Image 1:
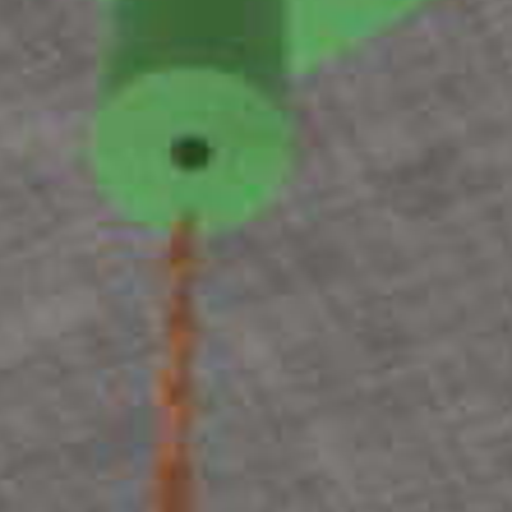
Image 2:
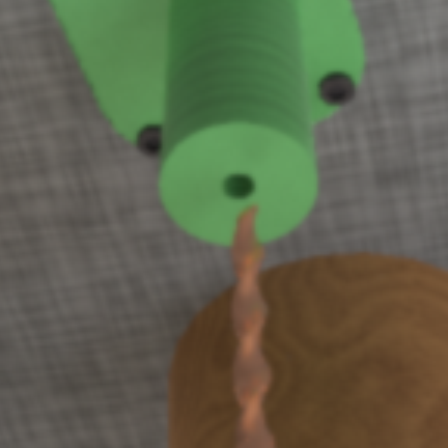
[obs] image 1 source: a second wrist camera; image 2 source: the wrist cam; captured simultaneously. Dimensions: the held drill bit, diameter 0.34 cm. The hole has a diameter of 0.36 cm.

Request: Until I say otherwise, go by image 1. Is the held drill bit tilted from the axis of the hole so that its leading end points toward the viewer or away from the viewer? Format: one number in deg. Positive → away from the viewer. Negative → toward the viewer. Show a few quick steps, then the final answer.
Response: If it were straight, the held drill bit would be seen about 36° from end-on
It's seen about 36° from end-on
Its rear end leans 36 - 36 = 0°
Answer: 0
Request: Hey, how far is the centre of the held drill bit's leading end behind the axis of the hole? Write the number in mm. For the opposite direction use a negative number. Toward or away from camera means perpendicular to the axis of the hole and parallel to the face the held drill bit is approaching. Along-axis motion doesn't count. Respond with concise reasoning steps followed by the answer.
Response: Image 1: leading end at [187, 226], hole at [190, 153]
Image 2: leading end at [247, 215], hole at [238, 186]
Let g be the gap along the axis, d the offset away from image 1's camera, and s the offset to the right in image 1
s ≈ 0.0 mm
In image 1 it looks 6.1 mm out along the axis: 0.56 g + 0.83 d = 6.1
In image 2 it looks 3.0 mm out along the axis: 0.62 g - 0.74 d - 0.26 s = 3.0
Solving: g = 7.5 mm, d = 2.3 mm
Answer: 2.3
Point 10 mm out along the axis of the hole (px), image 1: [187, 222]
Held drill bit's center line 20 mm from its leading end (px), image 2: [251, 351]
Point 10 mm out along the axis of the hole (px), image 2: [240, 246]
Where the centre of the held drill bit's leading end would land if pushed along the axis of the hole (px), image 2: [245, 170]
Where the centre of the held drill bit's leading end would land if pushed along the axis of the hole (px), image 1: [189, 175]
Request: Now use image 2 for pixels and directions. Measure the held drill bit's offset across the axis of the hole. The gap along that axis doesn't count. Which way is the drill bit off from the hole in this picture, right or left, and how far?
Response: Right, 0.8 mm
